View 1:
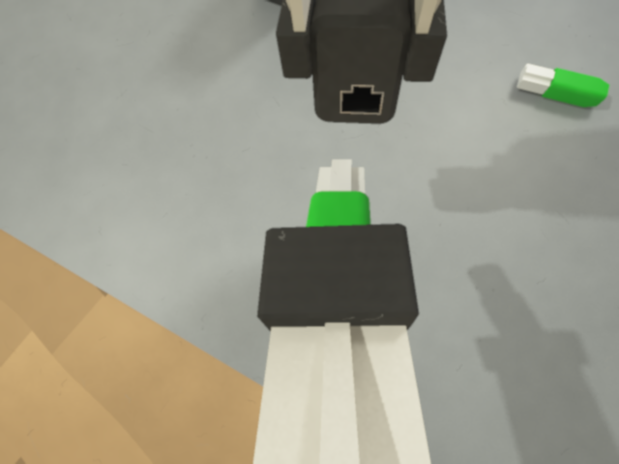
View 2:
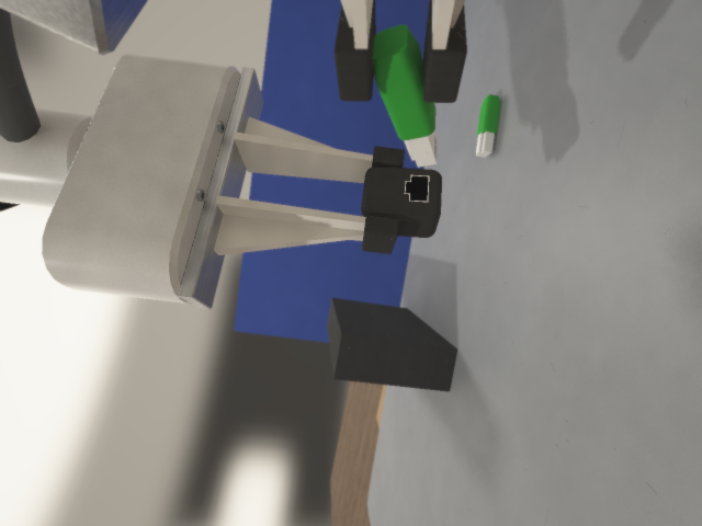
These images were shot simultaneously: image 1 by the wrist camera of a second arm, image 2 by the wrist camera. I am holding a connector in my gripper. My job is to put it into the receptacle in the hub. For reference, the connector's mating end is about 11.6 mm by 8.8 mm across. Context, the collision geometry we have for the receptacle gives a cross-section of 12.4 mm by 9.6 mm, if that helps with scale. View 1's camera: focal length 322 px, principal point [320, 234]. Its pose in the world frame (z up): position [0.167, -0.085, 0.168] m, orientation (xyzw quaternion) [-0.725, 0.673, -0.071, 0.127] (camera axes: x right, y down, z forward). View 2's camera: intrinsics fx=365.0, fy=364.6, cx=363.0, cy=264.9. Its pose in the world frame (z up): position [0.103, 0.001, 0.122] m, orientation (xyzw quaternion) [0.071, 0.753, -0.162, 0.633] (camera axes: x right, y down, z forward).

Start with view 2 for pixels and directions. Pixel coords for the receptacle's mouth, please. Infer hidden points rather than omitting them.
[419, 188]

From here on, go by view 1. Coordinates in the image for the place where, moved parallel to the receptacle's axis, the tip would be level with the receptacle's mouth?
[347, 103]

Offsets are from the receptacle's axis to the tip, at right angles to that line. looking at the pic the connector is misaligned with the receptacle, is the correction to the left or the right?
to the right

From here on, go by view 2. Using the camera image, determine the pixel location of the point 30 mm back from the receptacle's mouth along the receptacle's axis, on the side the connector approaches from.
[426, 143]

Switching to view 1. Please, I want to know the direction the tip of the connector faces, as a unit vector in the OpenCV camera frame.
[0.08, -0.66, 0.75]

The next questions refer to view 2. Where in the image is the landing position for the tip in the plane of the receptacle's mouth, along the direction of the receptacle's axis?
[419, 196]

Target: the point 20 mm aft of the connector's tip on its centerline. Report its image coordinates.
[413, 111]

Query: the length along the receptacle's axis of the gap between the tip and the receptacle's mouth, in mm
30

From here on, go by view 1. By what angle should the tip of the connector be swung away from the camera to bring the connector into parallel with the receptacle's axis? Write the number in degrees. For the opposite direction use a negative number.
-19

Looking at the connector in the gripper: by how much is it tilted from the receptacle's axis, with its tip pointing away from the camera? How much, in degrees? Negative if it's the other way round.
19

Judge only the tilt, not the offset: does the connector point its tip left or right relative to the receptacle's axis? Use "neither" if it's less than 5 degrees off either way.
neither

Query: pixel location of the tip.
[341, 177]

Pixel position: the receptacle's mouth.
[361, 102]

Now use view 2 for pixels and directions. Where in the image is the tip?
[427, 152]

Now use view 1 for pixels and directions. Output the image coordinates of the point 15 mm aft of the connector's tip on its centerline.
[339, 210]

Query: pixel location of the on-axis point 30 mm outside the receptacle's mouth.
[357, 176]

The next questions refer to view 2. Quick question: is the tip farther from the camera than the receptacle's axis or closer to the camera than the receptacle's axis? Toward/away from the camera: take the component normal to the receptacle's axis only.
Closer

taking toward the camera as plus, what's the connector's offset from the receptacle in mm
+4 mm
